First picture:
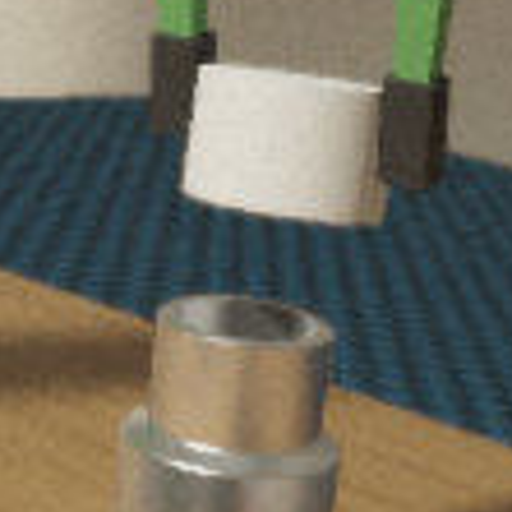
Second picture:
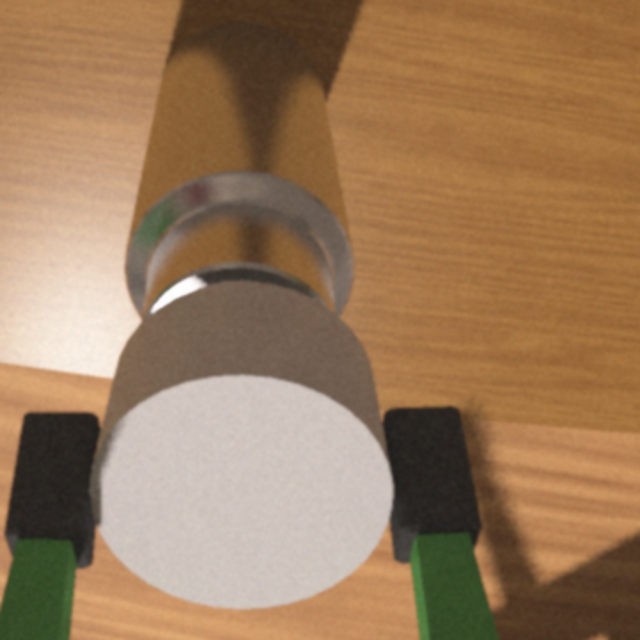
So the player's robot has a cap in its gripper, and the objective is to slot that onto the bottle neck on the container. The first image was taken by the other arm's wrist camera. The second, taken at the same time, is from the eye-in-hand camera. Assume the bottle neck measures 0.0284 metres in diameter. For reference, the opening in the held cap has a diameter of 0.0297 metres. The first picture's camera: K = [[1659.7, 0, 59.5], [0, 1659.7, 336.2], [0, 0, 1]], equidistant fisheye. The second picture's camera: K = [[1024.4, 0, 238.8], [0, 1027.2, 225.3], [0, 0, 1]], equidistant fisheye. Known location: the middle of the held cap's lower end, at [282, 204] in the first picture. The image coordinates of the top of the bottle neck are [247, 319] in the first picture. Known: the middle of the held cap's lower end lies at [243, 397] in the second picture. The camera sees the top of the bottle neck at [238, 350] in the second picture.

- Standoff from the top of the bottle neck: 18 mm

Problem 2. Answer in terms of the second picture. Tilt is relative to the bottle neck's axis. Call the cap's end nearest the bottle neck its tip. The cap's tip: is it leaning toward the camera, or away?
away
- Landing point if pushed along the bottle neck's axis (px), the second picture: [244, 315]
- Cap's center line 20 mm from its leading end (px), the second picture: [240, 501]

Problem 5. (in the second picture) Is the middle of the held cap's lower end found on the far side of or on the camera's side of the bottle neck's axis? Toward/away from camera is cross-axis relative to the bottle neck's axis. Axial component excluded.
Camera's side

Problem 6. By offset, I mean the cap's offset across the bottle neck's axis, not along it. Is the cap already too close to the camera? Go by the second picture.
Yes
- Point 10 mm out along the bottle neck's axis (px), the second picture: [238, 394]
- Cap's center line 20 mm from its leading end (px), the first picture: [301, 80]
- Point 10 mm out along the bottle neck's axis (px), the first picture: [254, 258]
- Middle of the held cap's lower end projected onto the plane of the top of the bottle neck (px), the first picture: [269, 313]
